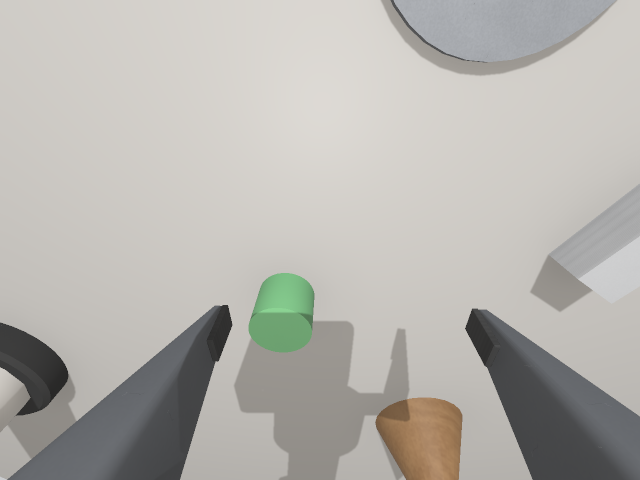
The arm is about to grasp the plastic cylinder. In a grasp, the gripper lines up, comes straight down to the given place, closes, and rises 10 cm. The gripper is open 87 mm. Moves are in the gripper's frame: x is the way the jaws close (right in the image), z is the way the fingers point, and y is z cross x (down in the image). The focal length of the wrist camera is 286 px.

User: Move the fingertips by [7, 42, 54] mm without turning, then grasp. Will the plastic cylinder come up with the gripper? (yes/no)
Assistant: no

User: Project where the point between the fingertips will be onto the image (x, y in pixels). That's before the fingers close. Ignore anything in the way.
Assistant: [351, 300]

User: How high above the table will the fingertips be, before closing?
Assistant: 6 mm

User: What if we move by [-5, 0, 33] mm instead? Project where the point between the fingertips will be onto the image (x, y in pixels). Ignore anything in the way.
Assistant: [333, 264]

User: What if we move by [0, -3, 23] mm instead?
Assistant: [345, 272]

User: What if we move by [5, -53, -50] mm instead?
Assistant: [425, 301]

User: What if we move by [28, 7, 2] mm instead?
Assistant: [421, 327]
